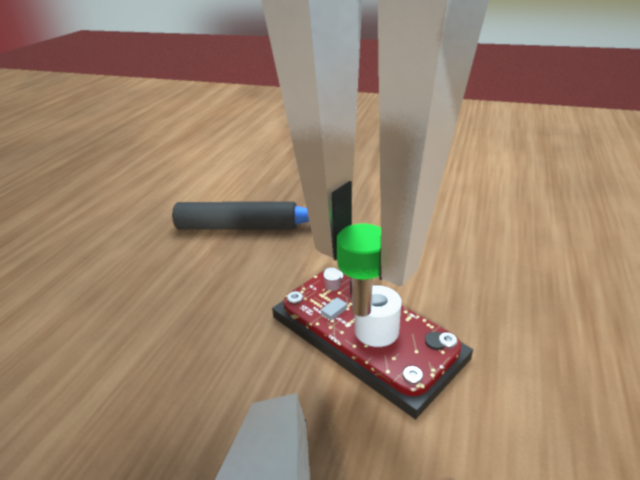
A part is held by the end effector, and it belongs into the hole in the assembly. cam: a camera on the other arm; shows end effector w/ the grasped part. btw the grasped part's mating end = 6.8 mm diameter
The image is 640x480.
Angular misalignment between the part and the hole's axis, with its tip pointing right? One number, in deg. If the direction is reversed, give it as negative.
0

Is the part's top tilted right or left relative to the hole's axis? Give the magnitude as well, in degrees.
0°

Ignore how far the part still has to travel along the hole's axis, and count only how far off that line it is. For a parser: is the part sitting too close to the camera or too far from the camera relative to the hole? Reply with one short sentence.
It is too close to the camera.
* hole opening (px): (377, 300)
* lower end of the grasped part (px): (361, 311)
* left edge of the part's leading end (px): (354, 311)
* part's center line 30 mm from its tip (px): (363, 238)

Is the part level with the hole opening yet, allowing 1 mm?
no
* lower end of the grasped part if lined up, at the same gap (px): (378, 292)
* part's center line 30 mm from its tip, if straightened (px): (363, 238)
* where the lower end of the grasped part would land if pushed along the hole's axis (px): (361, 319)
